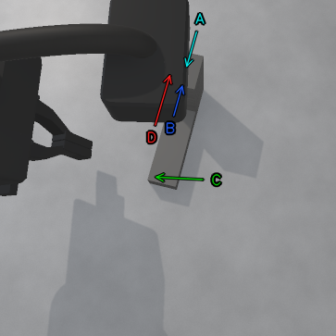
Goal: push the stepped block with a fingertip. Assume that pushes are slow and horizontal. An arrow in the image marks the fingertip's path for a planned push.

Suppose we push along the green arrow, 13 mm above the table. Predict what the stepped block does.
It slides, and turns clockwise by about 25° (seen from above).
